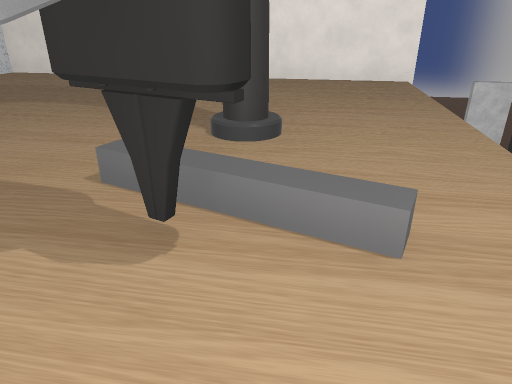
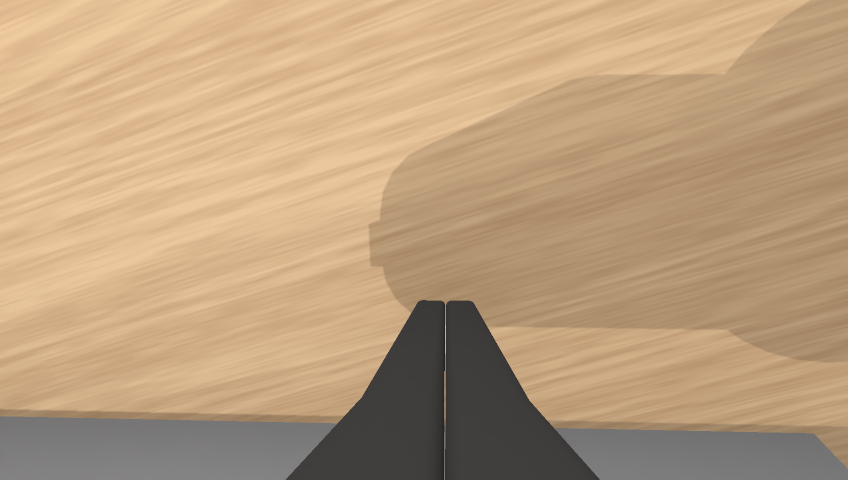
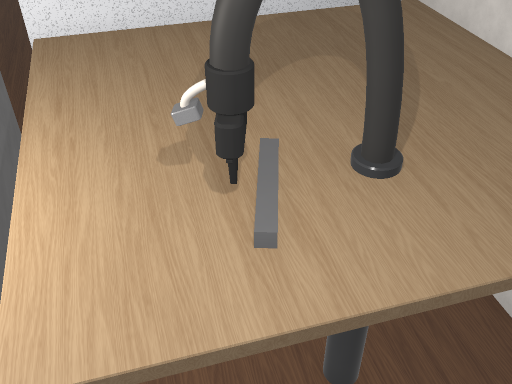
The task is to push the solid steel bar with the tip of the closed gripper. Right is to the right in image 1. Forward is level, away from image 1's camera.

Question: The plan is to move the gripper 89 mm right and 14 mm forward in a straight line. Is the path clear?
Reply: No.
